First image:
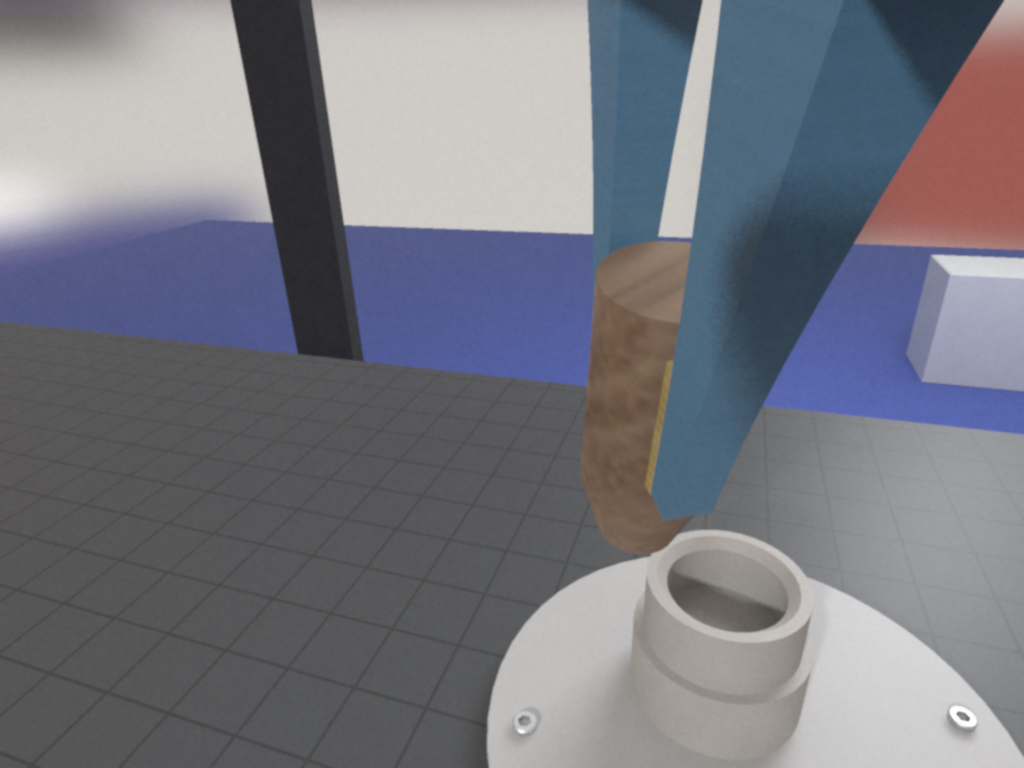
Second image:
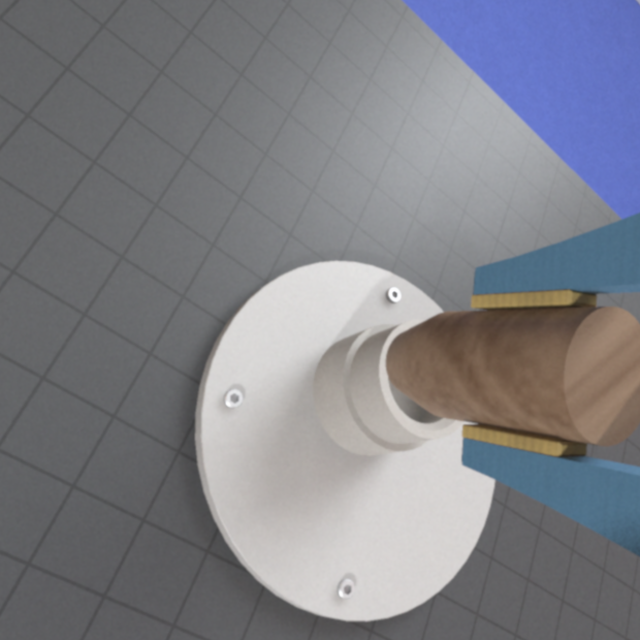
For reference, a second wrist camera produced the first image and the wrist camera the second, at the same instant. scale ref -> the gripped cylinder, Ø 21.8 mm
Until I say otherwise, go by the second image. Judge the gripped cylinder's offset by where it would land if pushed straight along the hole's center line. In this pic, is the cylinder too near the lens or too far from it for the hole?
Too near
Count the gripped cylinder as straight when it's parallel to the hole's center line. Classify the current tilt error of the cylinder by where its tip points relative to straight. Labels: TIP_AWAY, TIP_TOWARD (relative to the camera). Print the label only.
TIP_AWAY
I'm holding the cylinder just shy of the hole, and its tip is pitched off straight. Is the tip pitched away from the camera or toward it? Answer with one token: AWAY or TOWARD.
AWAY
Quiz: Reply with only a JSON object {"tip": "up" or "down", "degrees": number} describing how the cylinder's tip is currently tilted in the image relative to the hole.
{"tip": "up", "degrees": 13}
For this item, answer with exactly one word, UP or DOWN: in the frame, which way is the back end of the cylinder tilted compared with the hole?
DOWN
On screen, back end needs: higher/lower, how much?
Higher, 13°
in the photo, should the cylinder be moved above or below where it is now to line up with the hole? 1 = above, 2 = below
2
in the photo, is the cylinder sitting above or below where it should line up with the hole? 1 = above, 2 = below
1
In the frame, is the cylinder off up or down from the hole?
up
